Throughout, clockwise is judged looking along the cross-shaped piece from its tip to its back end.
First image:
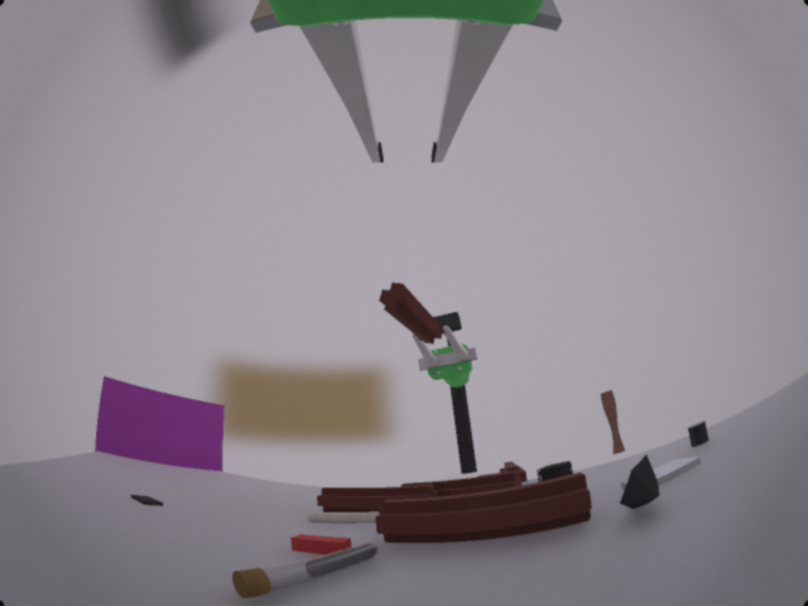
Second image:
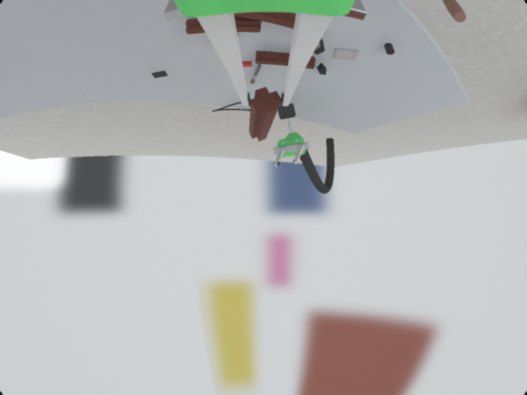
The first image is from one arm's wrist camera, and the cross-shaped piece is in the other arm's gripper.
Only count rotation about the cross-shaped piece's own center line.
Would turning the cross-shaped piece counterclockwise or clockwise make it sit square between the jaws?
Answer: Counterclockwise
